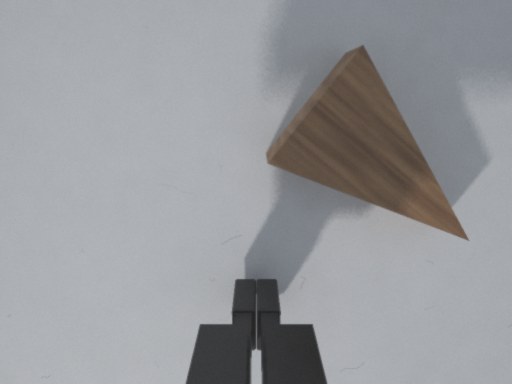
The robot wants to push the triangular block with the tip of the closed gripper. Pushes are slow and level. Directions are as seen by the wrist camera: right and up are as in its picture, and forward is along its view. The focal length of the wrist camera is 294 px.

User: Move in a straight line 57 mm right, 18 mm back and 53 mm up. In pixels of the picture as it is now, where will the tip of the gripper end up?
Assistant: (398, 181)

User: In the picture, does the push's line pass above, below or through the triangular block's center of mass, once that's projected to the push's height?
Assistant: Below it

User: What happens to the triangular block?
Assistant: It slides, and turns counterclockwise by about 35° (seen from above).

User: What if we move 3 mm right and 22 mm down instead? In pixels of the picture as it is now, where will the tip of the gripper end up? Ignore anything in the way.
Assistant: (263, 344)
